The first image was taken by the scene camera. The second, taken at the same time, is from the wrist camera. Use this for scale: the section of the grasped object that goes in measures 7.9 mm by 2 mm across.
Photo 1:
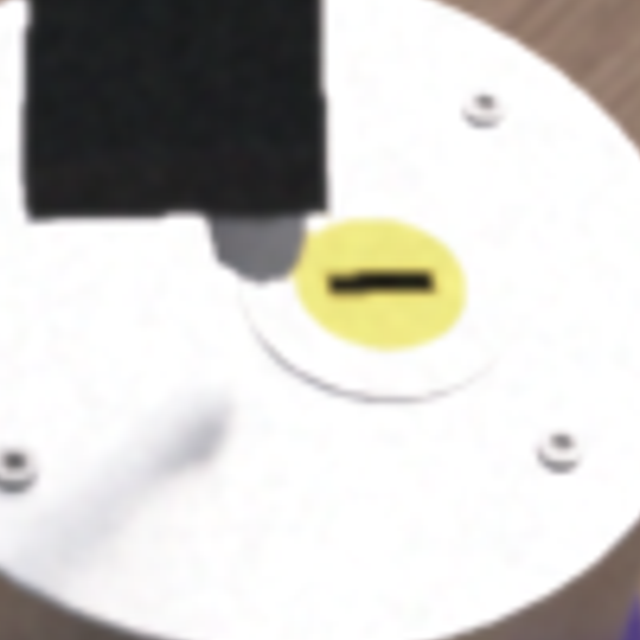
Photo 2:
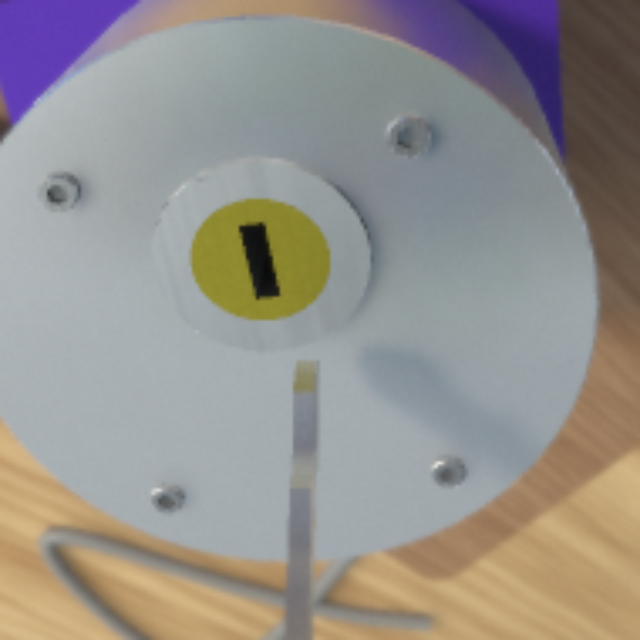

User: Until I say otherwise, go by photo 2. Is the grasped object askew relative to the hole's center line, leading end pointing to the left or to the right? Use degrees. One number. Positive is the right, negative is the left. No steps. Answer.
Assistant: -4.5
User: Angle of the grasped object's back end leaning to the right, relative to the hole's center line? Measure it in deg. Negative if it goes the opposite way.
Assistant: +4.5
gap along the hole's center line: 6 mm
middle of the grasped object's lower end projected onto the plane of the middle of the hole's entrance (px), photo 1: (261, 322)
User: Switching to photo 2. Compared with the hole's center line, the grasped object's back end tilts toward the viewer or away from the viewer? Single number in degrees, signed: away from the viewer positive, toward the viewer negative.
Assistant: +13.6
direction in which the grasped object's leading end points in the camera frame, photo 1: [0.22, 0.60, 0.77]
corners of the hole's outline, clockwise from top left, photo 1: (323, 271), (432, 268), (438, 294), (328, 297)
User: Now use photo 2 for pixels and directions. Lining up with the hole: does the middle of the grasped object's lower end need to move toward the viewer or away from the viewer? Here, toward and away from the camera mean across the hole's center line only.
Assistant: toward
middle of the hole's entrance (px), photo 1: (380, 282)
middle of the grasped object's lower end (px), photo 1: (270, 275)
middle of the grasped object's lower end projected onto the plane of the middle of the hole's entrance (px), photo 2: (312, 338)
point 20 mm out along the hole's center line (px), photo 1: (419, 109)
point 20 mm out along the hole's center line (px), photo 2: (233, 373)
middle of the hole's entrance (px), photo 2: (260, 261)
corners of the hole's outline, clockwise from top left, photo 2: (238, 225), (264, 222), (280, 295), (256, 299)
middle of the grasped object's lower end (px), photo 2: (308, 368)
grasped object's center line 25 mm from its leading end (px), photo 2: (299, 587)
